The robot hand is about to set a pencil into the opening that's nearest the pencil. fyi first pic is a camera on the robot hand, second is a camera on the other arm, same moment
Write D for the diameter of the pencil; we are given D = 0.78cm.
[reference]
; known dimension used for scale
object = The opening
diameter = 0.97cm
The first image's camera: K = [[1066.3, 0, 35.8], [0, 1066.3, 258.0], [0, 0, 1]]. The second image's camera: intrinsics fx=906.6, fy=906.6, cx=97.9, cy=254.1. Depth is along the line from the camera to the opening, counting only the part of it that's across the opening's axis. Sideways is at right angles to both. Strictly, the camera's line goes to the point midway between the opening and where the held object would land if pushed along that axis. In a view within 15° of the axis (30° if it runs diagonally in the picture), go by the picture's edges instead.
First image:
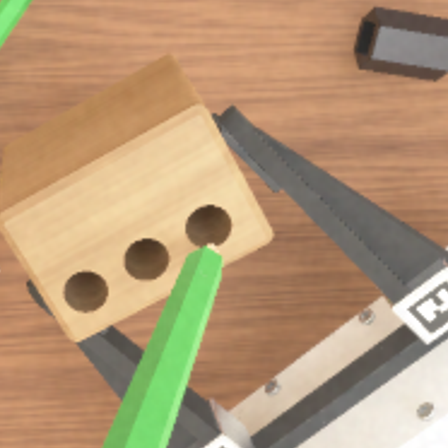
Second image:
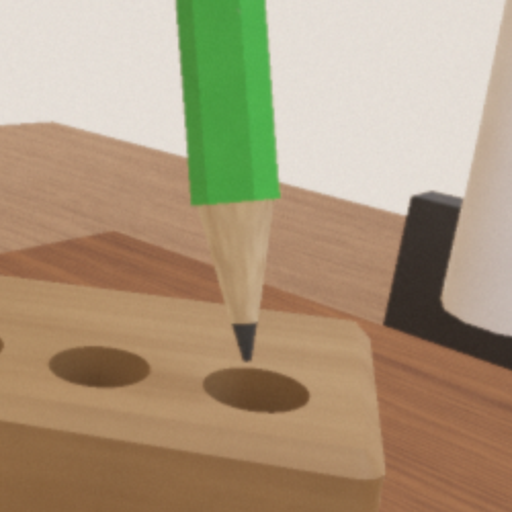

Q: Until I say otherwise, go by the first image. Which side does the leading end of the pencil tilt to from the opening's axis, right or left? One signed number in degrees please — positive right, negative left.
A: 12
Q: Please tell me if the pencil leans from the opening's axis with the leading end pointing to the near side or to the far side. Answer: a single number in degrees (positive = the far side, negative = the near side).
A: 10
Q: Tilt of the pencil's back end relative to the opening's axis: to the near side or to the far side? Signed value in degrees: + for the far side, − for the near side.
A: -10
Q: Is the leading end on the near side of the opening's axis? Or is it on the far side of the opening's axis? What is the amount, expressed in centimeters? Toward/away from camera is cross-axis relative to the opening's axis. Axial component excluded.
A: Far side, 0.25 cm
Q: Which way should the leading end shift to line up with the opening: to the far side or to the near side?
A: Near side
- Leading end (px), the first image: (212, 244)
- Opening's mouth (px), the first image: (208, 227)
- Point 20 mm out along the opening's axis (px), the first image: (224, 262)
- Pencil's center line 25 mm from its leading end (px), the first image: (198, 282)
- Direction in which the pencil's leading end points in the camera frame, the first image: [0.26, -0.29, 0.92]
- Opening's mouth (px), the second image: (255, 389)
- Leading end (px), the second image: (247, 361)
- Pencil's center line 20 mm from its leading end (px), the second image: (229, 133)
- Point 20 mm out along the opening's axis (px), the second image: (279, 173)
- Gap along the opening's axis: 0.36 cm
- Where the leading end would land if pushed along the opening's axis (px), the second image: (243, 398)
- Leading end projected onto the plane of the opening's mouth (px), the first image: (209, 238)
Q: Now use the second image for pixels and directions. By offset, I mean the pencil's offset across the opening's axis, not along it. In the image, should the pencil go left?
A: No
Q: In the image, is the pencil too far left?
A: Yes
